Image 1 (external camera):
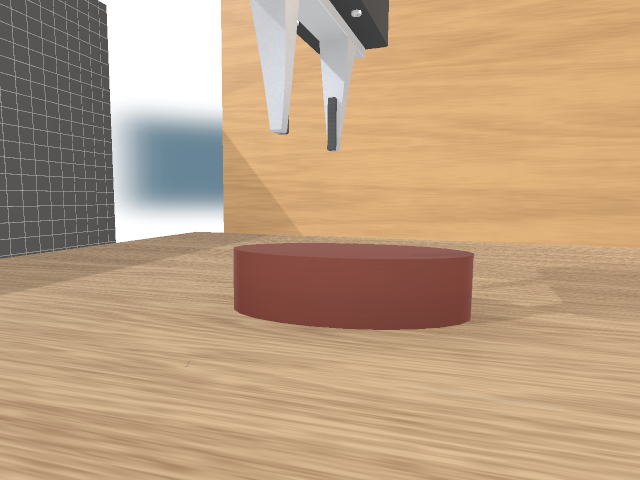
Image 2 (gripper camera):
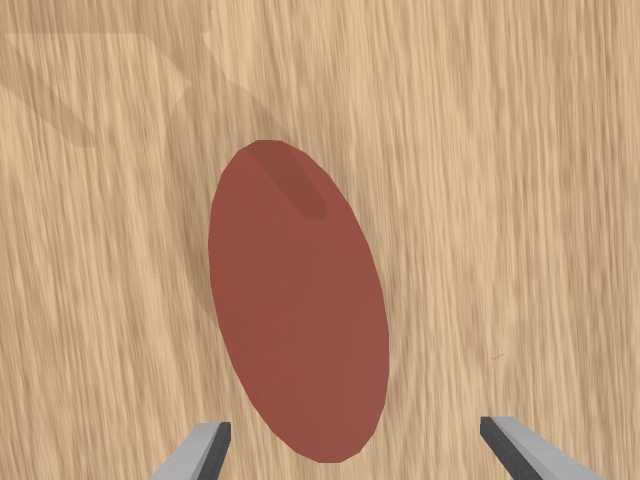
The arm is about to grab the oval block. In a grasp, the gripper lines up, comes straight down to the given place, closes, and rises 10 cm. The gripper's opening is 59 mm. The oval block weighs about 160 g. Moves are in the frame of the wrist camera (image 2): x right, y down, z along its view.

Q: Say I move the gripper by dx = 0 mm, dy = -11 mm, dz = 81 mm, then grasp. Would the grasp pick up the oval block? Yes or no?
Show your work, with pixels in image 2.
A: Open fingertips: [272, 316] and [407, 314]
Their height above the table: 2 mm
Way in: a finger hits the oval block at [263, 333].
Answer: No

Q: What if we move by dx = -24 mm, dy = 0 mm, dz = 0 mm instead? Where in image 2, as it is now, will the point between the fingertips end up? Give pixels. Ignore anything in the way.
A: [256, 427]

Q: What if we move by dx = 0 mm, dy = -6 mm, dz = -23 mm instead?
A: [367, 452]

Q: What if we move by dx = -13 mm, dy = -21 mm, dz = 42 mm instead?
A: [305, 307]

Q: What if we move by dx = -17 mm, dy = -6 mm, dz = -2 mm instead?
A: [284, 407]
